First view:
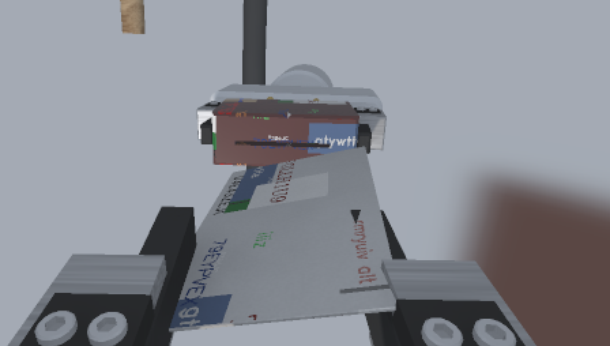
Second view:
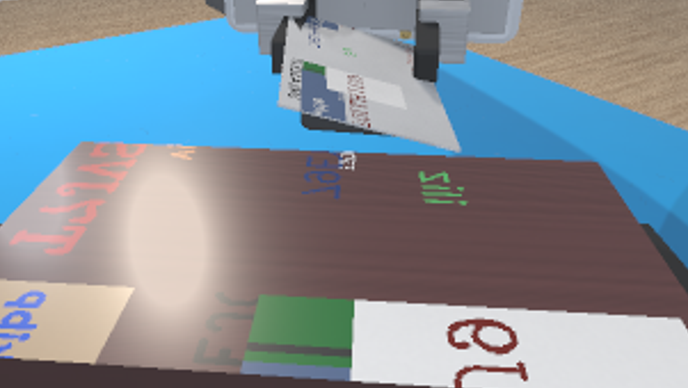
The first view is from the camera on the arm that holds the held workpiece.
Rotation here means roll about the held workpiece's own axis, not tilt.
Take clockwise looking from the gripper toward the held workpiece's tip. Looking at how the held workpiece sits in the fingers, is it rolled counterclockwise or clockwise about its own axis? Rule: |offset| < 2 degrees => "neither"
Counterclockwise
